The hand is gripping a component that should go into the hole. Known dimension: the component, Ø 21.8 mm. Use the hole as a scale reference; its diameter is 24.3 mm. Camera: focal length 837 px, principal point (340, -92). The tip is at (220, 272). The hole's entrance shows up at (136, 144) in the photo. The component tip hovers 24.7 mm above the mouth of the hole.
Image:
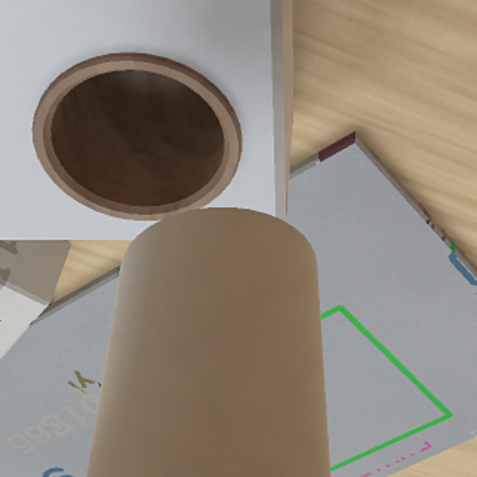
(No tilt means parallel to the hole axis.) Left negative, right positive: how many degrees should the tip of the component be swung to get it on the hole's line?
6°
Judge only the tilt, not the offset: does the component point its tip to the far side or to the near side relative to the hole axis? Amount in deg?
near side, 5 deg
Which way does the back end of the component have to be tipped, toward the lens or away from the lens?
Toward the lens
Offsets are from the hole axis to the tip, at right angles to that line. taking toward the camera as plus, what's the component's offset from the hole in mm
+7 mm
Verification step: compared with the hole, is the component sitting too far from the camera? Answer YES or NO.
NO
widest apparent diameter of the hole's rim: 176 px
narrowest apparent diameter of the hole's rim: 135 px
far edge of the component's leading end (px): (202, 330)
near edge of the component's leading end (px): (239, 207)
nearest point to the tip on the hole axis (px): (90, 293)
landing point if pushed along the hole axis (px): (241, 126)
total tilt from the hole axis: 8 deg
